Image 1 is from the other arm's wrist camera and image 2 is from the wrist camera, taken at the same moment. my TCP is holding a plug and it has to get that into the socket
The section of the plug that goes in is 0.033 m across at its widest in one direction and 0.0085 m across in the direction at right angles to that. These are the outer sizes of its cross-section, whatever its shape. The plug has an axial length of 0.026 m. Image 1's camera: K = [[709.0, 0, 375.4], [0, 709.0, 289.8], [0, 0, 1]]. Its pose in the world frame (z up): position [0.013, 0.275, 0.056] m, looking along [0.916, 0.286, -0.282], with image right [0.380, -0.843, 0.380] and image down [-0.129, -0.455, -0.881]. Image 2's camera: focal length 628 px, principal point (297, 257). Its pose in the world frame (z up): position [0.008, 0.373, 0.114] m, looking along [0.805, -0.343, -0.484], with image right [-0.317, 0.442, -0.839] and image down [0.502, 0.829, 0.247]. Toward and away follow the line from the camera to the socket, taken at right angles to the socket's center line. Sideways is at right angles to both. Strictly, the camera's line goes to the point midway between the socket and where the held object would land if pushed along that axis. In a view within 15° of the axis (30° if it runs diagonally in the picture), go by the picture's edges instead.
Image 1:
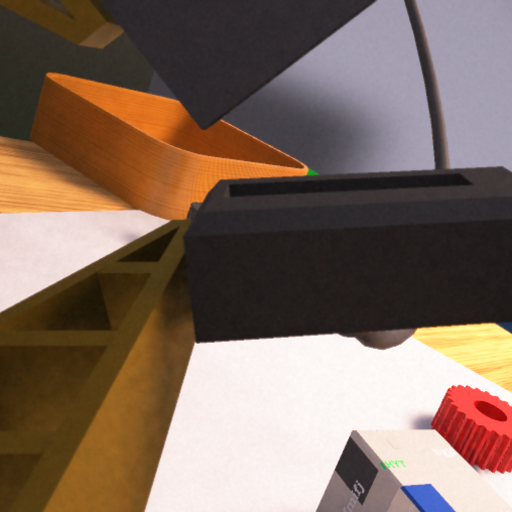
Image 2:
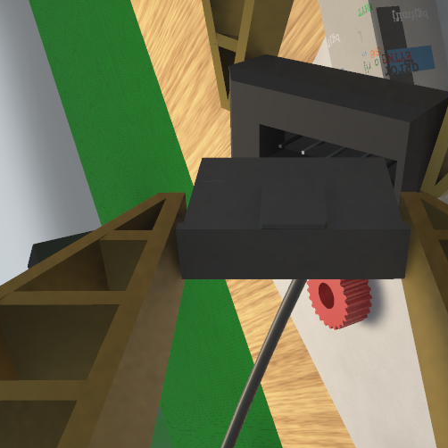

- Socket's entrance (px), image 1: (348, 184)
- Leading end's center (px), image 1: (311, 50)
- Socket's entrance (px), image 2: (323, 161)
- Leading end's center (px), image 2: (293, 178)
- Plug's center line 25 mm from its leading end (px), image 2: (293, 251)
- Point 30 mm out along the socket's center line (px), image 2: (235, 214)
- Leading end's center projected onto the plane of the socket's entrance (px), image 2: (341, 149)
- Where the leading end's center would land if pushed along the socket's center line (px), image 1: (319, 191)
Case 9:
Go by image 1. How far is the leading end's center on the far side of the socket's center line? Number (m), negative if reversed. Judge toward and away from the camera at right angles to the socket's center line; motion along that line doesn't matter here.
-0.0040
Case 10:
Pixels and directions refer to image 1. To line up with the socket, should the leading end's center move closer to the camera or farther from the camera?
Farther
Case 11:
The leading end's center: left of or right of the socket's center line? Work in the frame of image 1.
Left
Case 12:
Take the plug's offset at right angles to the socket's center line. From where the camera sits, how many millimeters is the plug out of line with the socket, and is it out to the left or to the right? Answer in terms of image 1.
4.0 mm, to the left
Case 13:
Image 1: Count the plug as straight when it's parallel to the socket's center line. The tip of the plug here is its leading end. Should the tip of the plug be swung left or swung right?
It should be swung left.
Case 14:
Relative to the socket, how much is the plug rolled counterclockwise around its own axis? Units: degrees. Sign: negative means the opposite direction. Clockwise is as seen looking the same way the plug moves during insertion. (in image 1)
1
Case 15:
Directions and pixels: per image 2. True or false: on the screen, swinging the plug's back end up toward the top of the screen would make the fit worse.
False
